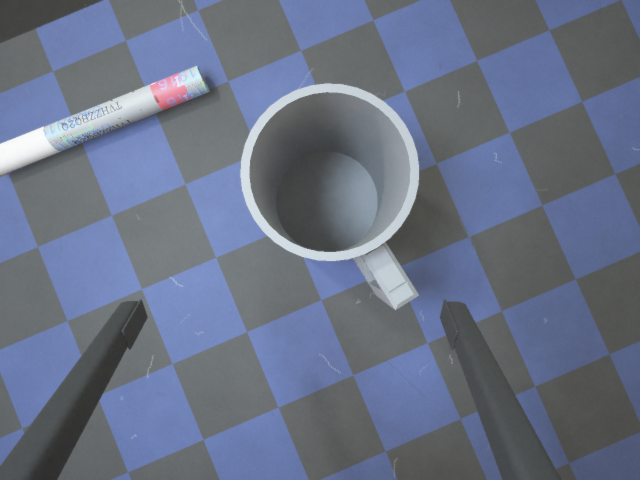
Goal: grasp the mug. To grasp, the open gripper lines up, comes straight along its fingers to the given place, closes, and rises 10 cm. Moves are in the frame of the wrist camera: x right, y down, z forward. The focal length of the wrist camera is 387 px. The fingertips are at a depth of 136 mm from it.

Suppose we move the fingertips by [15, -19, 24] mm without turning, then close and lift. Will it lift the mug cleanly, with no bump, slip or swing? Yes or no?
No

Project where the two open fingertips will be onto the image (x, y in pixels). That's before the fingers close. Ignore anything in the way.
[207, 251] and [459, 252]

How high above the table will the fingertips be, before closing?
85 mm
